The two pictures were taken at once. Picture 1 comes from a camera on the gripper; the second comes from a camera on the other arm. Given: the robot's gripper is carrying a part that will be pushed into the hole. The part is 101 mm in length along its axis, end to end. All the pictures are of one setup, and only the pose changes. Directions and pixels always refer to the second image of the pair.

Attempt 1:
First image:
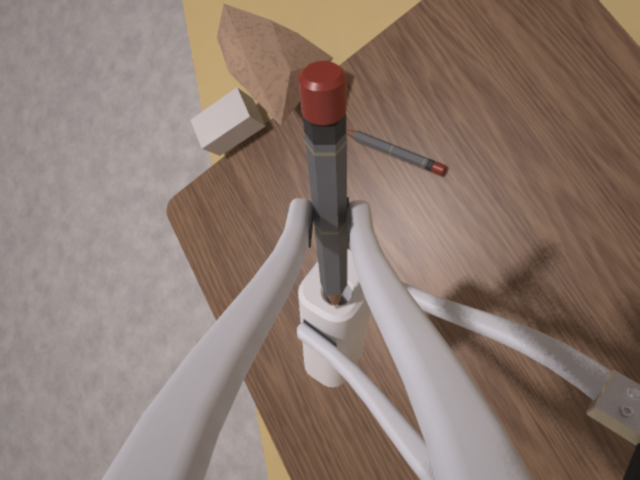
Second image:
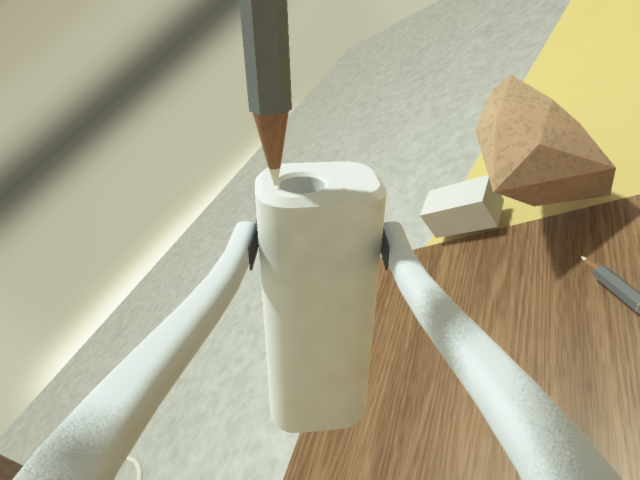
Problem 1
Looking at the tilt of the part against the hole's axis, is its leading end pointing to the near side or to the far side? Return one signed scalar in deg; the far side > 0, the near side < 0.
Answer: -2.8

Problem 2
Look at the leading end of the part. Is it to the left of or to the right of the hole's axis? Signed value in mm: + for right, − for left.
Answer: -7

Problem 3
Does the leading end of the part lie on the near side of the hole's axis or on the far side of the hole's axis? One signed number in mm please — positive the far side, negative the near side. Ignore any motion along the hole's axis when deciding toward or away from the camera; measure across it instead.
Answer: -4

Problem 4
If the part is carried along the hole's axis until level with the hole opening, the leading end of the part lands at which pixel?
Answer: (275, 188)

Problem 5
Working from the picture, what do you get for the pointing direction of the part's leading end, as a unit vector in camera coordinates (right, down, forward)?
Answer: [0.02, 0.88, 0.48]

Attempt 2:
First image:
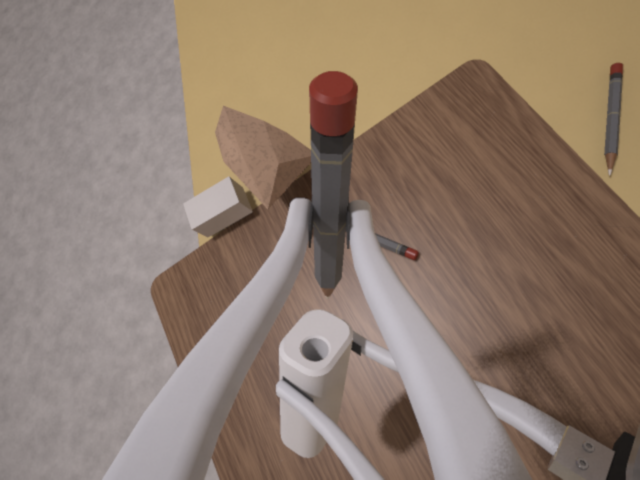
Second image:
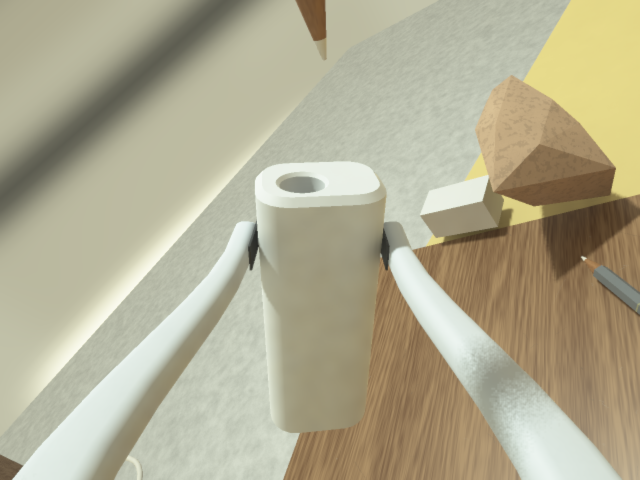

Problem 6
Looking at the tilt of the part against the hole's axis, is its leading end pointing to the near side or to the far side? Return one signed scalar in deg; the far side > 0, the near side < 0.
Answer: 8.0

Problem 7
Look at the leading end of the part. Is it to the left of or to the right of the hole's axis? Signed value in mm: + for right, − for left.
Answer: 5

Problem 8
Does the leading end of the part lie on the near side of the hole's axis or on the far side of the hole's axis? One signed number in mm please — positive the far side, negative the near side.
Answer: 0

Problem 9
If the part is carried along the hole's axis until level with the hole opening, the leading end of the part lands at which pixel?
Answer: (322, 182)

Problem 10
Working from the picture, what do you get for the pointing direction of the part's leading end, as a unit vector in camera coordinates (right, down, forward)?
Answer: [0.23, 0.75, 0.62]

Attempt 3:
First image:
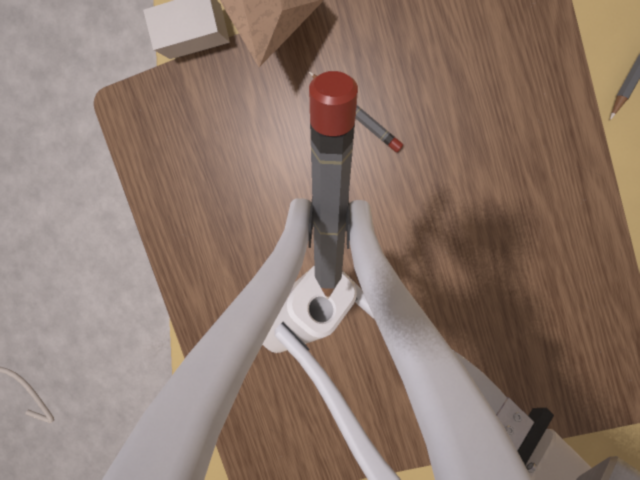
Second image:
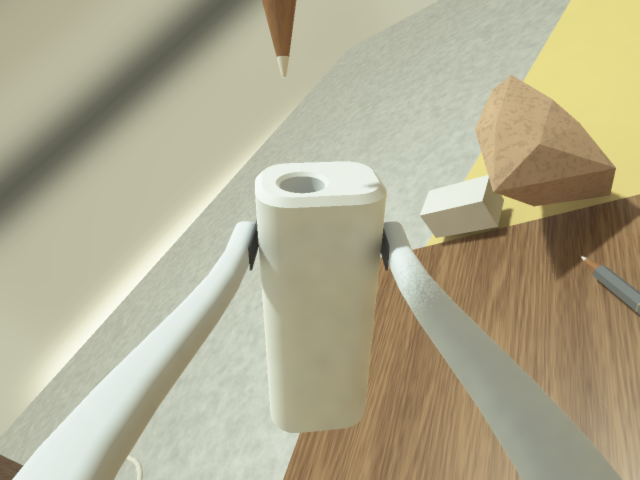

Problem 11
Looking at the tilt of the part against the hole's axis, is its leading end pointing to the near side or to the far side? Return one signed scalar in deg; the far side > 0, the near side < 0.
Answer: -21.8

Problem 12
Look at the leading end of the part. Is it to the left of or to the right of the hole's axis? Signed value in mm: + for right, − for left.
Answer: -4

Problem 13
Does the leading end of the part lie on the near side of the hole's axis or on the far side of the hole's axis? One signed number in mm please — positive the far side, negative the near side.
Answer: 4

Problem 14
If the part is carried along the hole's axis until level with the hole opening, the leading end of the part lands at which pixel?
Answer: (287, 175)

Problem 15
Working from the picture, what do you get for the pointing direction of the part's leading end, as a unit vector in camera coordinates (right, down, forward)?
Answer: [0.05, 0.98, 0.16]
